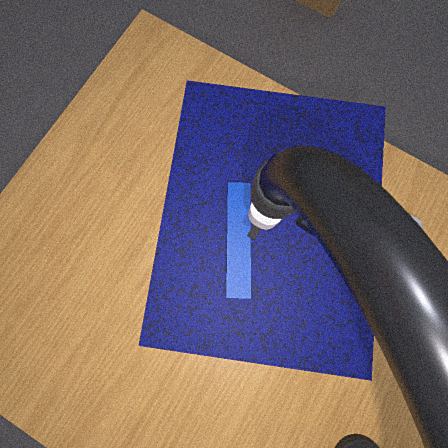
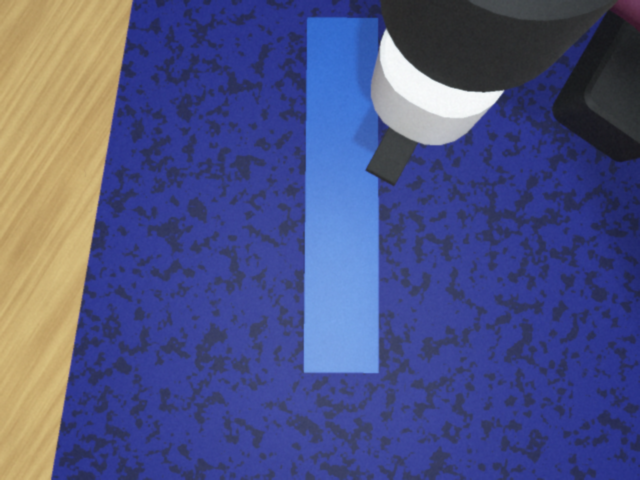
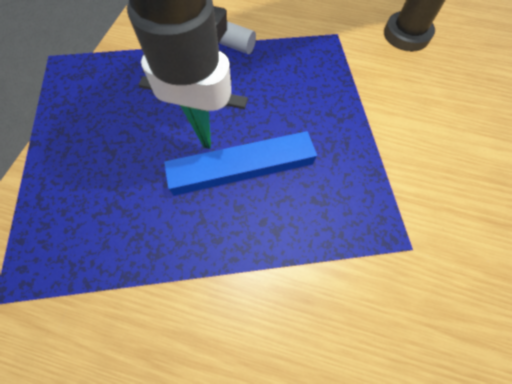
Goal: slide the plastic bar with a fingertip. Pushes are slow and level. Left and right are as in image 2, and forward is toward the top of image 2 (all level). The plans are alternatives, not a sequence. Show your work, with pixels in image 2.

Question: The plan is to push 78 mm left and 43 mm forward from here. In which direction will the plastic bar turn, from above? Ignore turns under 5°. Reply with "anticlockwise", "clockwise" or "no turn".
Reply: Center of mass: [341, 194]
Path: [408, 127] to [287, 62]
Looking along the push, its line passes 60 mm right of the center of mass.
Pushing on the right turns it counterclockwise.
Answer: anticlockwise

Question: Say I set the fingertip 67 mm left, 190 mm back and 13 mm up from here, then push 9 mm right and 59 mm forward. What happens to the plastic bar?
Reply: Center of mass: [341, 194]
Path: [302, 437] to [318, 335]
The line of the push goes through the center of mass.
That leaves almost no lever to turn it.
Answer: It slides along with almost no turn.
